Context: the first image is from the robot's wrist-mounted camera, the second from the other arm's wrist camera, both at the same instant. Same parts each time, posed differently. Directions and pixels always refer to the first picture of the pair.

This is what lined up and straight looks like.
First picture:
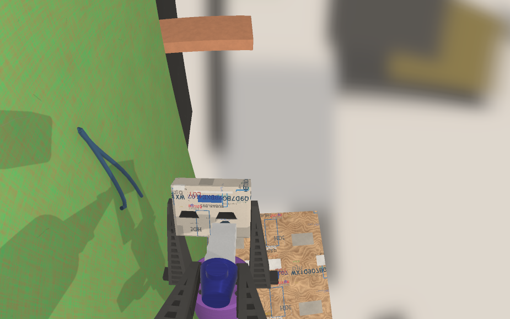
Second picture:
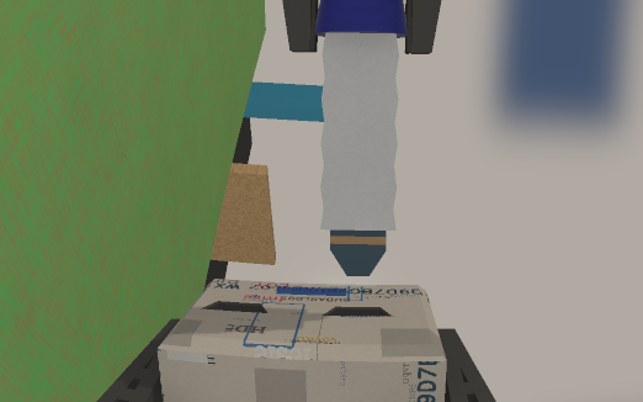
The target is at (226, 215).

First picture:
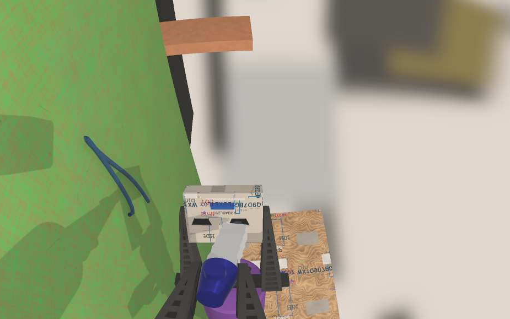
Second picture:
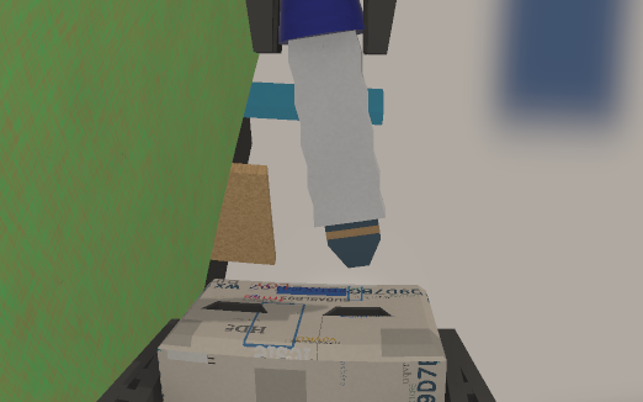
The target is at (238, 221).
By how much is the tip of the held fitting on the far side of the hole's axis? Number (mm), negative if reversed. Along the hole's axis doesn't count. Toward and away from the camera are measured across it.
-4.9
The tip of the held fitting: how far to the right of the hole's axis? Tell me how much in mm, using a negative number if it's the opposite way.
-0.2
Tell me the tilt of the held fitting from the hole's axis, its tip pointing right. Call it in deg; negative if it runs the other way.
9
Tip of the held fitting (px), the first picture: (238, 222)
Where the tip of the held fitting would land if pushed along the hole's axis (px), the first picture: (238, 215)

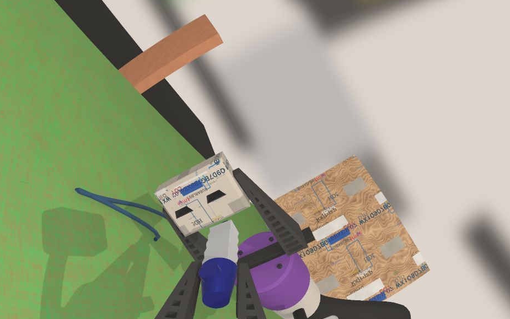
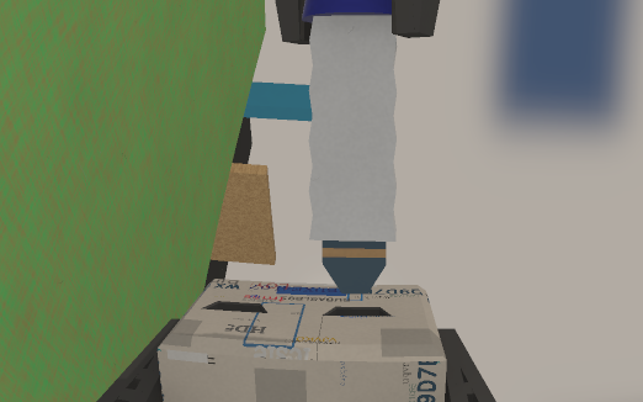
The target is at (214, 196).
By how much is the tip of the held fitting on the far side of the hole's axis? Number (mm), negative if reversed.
12.8
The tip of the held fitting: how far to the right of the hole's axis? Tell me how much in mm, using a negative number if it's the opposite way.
9.0
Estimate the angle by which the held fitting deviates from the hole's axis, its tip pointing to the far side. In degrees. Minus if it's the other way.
1
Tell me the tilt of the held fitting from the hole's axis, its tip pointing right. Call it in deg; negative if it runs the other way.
2
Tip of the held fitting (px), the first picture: (225, 221)
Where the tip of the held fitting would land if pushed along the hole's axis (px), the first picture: (226, 214)

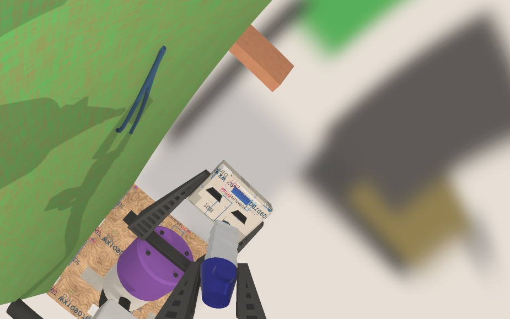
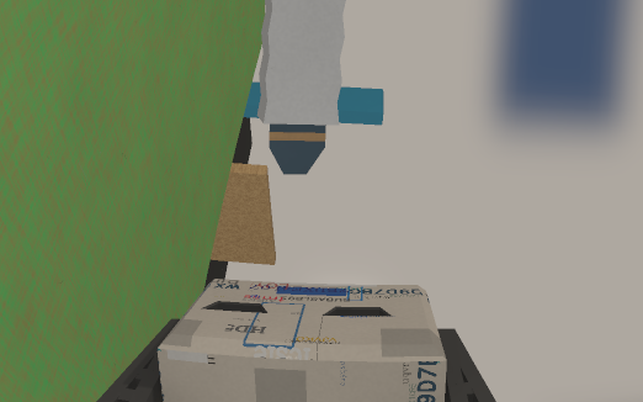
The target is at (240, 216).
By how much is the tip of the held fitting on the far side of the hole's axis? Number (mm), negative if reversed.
-8.4
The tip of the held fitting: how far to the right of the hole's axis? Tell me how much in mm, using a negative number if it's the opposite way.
-10.1
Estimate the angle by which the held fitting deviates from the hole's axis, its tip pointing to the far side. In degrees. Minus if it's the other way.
-6
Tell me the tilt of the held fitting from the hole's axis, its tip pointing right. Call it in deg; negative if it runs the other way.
1
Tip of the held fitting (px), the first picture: (225, 221)
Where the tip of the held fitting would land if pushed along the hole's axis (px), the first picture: (227, 205)

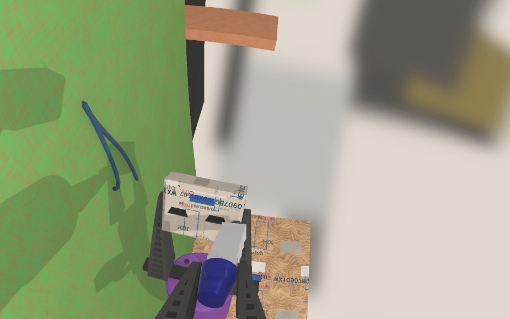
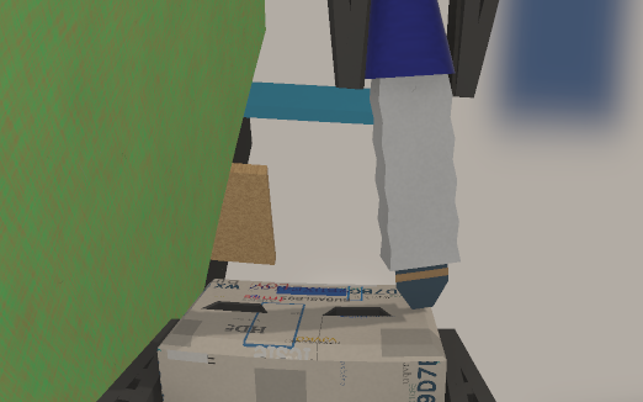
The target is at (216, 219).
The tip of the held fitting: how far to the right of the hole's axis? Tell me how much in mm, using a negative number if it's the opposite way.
13.6
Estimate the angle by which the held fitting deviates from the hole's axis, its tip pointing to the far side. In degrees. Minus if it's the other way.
-1
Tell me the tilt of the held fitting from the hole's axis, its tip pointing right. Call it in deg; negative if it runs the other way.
5
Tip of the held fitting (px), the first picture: (237, 221)
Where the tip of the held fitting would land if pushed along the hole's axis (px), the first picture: (237, 221)
